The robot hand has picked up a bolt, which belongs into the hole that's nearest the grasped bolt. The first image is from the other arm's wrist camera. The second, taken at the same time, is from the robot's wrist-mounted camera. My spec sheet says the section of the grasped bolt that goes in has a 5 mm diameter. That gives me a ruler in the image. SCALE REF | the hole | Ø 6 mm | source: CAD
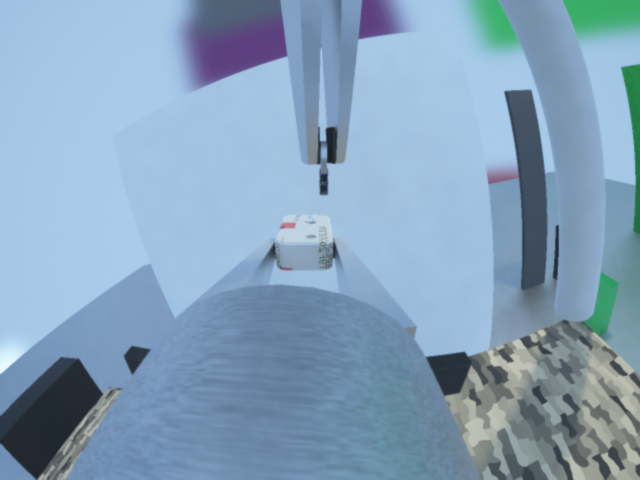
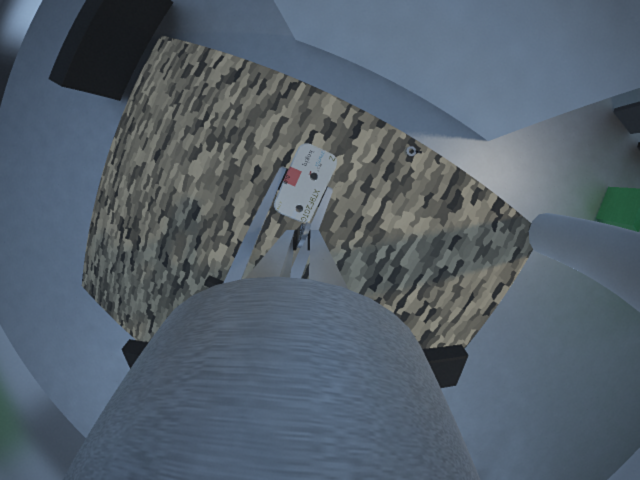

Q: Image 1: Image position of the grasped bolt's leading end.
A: (323, 194)
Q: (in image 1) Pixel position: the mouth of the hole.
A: (310, 236)
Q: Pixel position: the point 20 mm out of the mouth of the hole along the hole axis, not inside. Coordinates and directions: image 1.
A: (310, 200)
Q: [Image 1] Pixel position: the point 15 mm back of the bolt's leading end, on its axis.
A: (323, 165)
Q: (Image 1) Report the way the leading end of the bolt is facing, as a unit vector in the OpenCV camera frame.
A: [0.02, 0.94, 0.34]
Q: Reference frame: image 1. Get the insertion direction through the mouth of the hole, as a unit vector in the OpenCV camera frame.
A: [0.00, 0.94, 0.35]
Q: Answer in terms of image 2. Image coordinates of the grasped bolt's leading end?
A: (304, 226)
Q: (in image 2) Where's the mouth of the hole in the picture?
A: (299, 208)
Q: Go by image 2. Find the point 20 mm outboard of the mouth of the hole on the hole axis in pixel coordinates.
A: (298, 215)
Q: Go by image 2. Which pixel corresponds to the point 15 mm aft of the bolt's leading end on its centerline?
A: (303, 233)
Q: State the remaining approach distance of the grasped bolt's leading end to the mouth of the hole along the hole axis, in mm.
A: 24 mm
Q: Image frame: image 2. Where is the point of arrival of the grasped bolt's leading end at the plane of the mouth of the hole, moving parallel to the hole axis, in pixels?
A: (304, 217)
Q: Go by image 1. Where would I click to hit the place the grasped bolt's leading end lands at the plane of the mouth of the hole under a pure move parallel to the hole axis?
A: (323, 239)
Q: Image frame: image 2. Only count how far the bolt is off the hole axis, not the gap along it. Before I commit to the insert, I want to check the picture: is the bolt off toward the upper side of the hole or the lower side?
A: It's off toward the lower side in the picture.
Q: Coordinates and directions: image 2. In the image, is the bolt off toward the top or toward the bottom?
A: Bottom
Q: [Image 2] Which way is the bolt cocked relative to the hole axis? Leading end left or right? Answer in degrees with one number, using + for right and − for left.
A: +1
